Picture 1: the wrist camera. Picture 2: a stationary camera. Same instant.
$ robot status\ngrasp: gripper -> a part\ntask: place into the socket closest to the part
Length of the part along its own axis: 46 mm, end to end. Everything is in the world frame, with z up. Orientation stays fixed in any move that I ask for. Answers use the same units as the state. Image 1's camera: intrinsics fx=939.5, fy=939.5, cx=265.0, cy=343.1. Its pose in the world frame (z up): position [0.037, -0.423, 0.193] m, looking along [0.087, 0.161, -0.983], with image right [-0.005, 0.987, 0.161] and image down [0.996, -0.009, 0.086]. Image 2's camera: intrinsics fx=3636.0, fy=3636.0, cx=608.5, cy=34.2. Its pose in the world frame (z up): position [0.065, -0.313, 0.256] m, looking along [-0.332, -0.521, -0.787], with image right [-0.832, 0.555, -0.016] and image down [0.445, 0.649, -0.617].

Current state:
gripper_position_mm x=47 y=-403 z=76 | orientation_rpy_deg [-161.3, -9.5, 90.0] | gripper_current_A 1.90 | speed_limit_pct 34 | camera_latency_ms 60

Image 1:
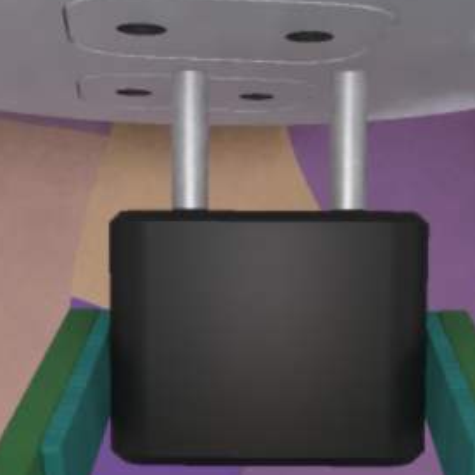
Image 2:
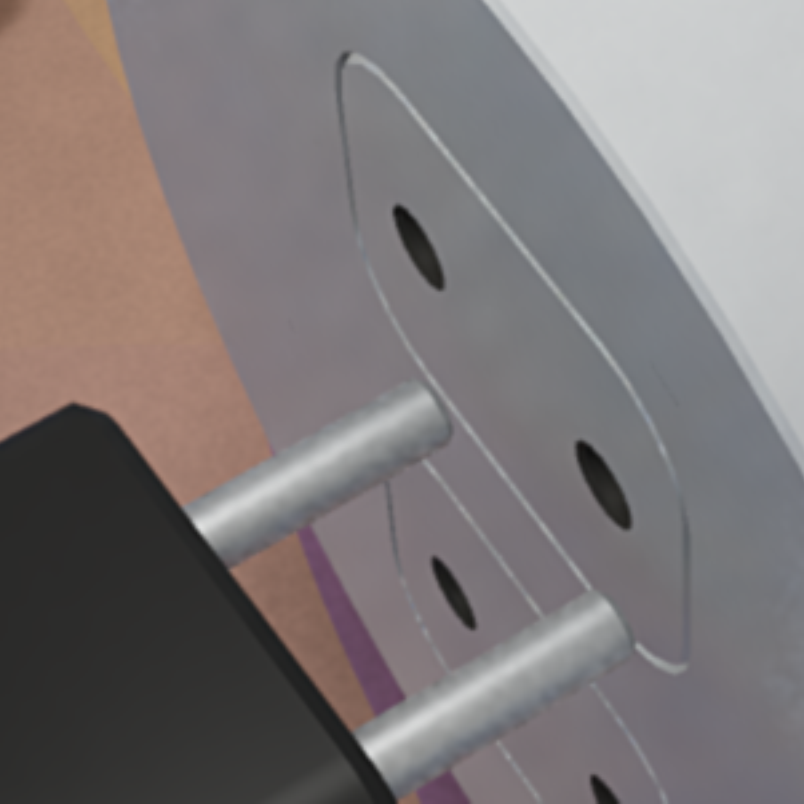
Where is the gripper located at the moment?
x=47 y=-403 z=76

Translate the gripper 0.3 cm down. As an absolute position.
x=47 y=-403 z=73
